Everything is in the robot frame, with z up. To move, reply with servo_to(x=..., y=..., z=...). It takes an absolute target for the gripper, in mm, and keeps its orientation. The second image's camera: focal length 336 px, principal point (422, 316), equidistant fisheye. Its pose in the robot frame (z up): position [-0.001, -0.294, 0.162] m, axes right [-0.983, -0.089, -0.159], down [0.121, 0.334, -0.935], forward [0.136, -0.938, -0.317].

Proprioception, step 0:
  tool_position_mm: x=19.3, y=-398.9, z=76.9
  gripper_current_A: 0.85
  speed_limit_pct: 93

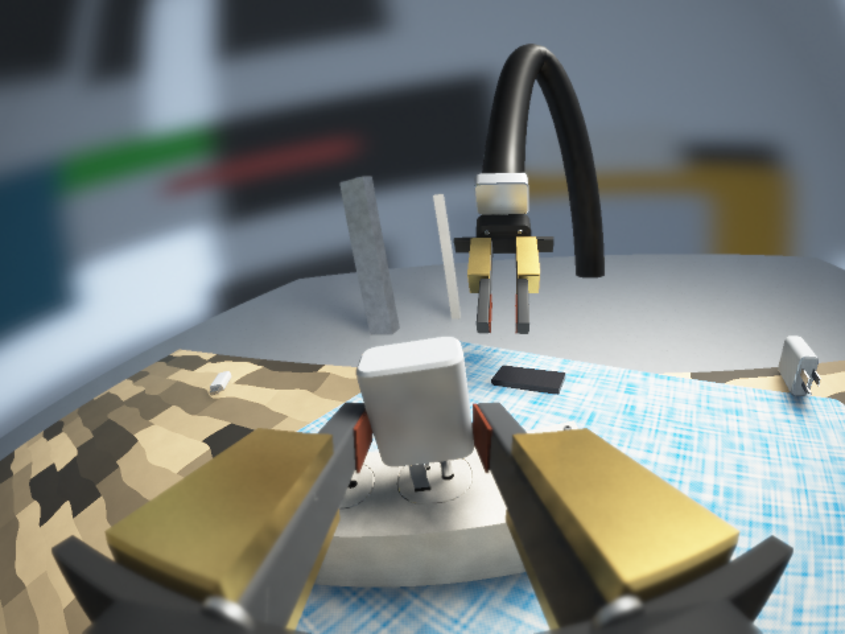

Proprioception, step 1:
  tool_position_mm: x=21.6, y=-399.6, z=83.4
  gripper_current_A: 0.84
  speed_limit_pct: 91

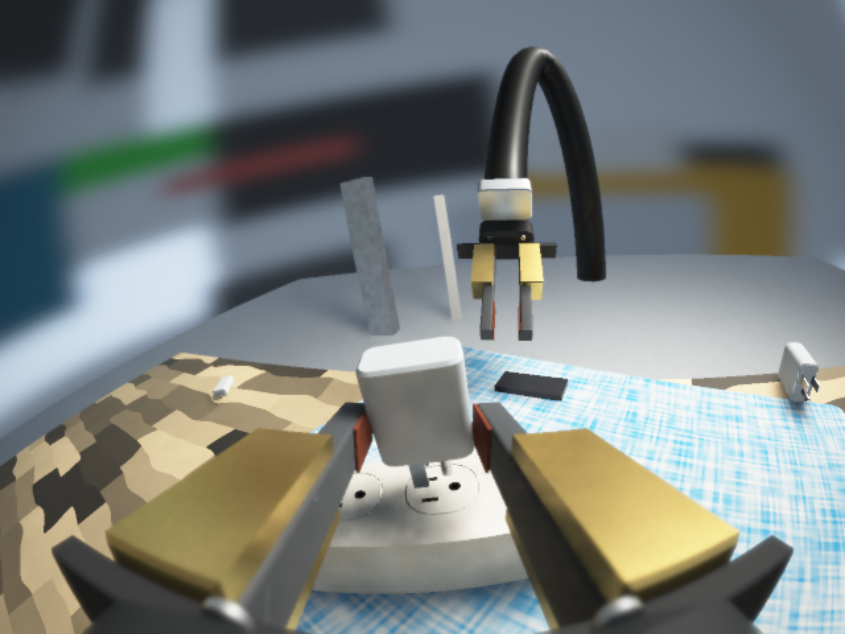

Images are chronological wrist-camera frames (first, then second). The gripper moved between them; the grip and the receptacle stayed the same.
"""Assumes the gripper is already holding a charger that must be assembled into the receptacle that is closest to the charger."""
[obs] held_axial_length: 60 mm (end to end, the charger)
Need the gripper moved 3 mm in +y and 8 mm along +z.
servo_to(x=21.6, y=-396.6, z=91.4)
